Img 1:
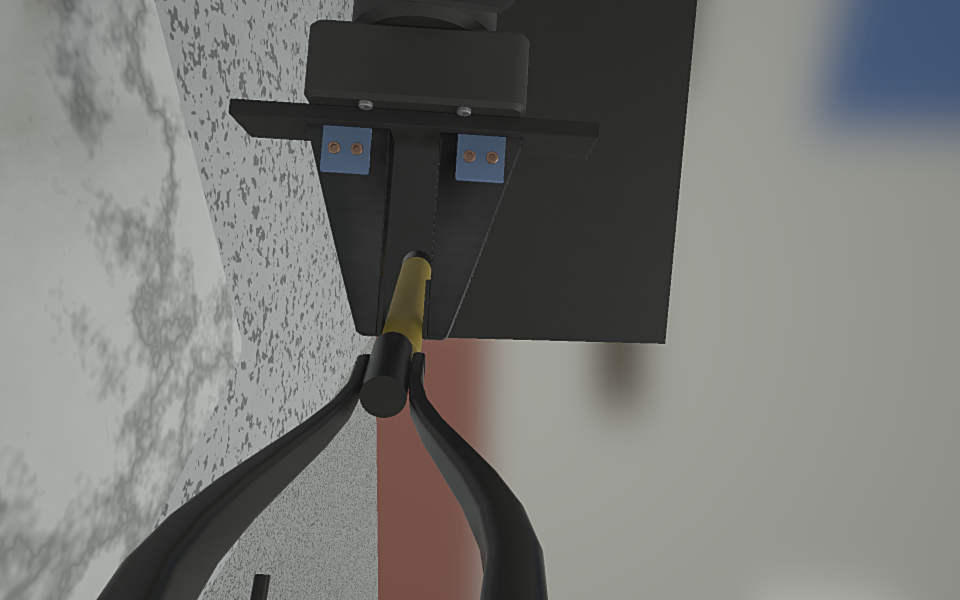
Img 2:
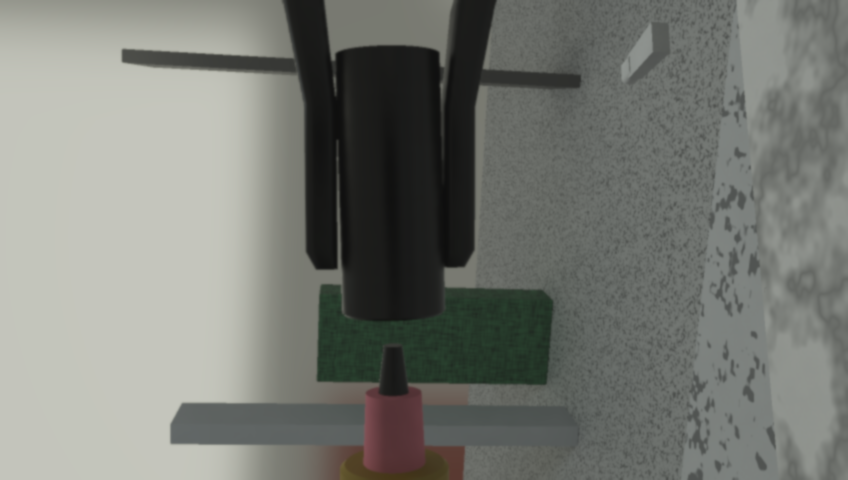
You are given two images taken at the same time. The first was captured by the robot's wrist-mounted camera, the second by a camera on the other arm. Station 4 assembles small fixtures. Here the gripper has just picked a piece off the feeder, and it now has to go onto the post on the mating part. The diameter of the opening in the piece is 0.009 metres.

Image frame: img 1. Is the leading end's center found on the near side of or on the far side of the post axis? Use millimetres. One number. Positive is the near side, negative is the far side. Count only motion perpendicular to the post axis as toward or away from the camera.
11.4

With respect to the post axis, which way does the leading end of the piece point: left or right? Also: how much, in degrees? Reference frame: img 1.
1° left

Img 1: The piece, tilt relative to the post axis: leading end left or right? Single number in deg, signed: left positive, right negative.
1
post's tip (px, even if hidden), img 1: (393, 376)
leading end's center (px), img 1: (392, 349)
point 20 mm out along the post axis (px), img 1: (387, 409)
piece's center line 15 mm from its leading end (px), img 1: (388, 372)
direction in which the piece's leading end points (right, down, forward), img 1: [-0.05, -0.32, 0.94]
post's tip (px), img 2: (393, 345)
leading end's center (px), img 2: (394, 313)
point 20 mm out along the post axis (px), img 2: (391, 189)
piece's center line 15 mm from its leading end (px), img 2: (390, 180)
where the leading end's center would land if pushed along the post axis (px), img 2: (394, 365)
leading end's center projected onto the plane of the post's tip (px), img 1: (394, 341)
